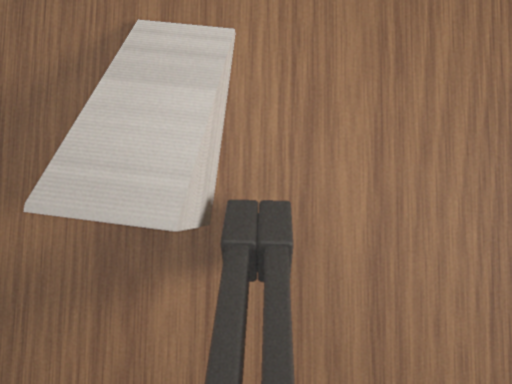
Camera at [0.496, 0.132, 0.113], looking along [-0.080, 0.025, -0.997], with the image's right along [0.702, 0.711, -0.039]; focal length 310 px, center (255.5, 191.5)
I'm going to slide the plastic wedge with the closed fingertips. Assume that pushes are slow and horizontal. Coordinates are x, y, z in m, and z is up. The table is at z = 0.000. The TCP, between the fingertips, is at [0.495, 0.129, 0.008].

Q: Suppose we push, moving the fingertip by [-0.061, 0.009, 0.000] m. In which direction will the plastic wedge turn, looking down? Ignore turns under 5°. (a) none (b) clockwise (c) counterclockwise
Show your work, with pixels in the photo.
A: The push goes from [259, 220] to [155, 79].
In the photo, it goes mostly up.
The center of mass is at [156, 140]. Projected to the push's height, it's at [163, 144].
The push's line passes right of the center of mass.
Pushing up, right of the center of mass, turns it counterclockwise.
Answer: c

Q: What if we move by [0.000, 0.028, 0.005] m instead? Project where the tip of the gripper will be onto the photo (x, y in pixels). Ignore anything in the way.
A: [319, 160]
